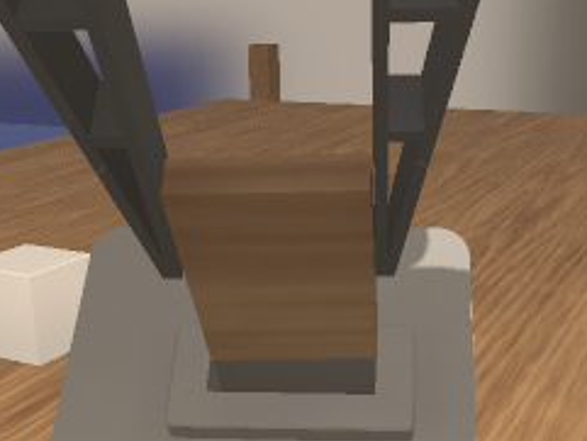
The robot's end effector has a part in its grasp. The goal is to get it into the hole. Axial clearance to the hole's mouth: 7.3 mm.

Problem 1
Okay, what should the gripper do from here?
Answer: Move the part 1.2 mm left and 0.9 mm to the near side. Then slide it straight in.
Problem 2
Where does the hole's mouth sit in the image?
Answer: [291, 373]
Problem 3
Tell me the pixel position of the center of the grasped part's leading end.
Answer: [295, 343]
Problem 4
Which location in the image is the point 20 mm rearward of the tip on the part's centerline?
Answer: [282, 267]
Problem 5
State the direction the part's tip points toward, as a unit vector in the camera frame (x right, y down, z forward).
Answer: [0.07, 0.52, 0.85]
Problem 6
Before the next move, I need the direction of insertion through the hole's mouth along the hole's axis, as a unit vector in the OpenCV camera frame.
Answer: [0.05, 0.53, 0.85]
